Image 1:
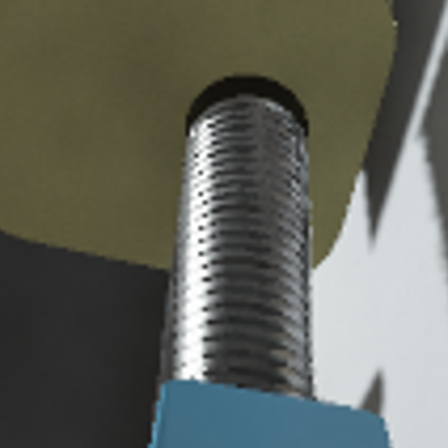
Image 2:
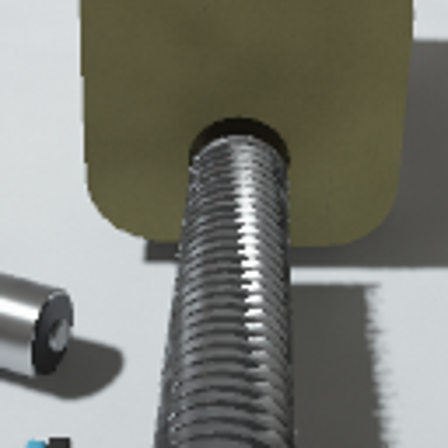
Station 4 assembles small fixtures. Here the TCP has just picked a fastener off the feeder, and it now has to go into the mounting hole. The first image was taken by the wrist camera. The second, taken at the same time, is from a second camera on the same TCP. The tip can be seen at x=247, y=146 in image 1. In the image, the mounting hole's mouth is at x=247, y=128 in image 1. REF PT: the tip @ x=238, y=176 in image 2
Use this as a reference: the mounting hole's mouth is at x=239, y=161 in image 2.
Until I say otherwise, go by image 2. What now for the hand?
It's lined up and straight, so guide it straight in.
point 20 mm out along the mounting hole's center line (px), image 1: x=243, y=210
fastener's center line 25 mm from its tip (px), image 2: x=233, y=265
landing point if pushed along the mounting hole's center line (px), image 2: x=239, y=162
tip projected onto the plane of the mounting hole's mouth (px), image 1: x=248, y=129
